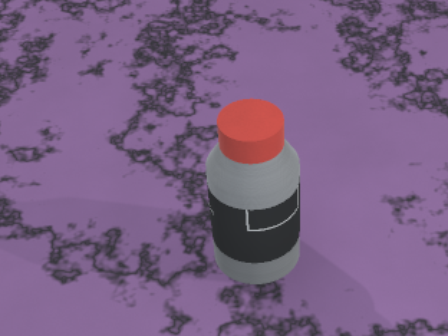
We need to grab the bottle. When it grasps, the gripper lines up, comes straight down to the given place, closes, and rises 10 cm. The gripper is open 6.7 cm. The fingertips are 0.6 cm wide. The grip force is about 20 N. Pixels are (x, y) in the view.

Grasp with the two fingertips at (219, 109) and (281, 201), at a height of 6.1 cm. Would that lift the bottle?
Yes.
